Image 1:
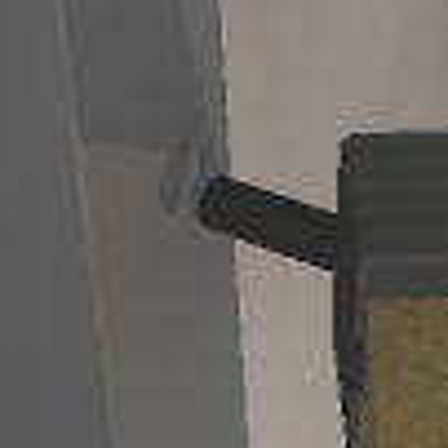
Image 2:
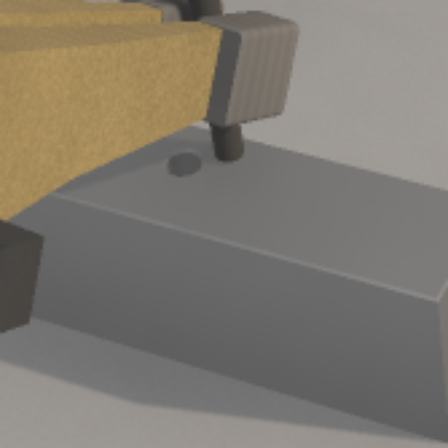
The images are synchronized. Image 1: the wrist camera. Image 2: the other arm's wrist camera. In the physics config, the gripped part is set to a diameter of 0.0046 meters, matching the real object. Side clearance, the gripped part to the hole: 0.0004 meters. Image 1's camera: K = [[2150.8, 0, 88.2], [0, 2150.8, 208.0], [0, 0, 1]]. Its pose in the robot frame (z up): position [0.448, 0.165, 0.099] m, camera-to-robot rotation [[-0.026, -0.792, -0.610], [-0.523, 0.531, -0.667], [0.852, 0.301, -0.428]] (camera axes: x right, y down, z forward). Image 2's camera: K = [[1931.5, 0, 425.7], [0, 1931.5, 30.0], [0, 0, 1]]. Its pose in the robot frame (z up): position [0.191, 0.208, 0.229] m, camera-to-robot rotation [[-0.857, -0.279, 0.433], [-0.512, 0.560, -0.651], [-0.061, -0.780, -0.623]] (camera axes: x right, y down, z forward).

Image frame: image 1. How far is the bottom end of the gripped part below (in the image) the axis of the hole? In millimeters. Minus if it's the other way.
1.1

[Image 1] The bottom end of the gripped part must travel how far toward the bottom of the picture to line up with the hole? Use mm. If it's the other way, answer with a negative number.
-1.1

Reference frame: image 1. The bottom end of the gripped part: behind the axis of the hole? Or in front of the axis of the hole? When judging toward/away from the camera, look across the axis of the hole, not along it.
Behind

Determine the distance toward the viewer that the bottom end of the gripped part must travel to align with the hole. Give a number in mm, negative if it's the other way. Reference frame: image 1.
7.1
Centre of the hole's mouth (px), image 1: [179, 175]
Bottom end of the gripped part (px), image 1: [209, 199]
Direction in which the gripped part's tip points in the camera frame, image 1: [-0.85, -0.30, 0.43]
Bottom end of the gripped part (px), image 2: [230, 154]
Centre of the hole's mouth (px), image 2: [183, 162]
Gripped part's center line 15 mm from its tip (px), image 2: [217, 79]
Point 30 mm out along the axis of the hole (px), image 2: [154, 8]
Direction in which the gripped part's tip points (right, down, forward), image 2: [0.06, 0.78, 0.63]
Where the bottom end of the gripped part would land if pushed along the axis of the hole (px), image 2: [230, 154]
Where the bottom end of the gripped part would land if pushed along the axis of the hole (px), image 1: [207, 199]
